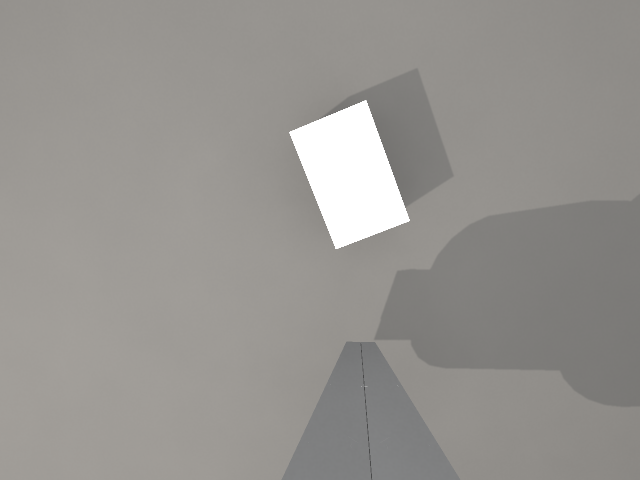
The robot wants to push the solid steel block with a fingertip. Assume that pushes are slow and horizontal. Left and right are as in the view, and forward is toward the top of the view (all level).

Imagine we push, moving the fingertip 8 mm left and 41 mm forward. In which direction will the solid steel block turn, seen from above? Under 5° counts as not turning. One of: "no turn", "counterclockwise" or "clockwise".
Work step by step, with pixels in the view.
The push goes from (359, 356) to (334, 224).
In the view, it goes mostly up.
The center of mass is at (348, 176).
The push's line passes left of the center of mass.
Pushing up, left of the center of mass, turns it clockwise.
Answer: clockwise

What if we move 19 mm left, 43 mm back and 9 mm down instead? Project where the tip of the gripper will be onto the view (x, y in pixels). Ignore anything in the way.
(301, 456)

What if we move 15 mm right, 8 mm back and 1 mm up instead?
(406, 380)
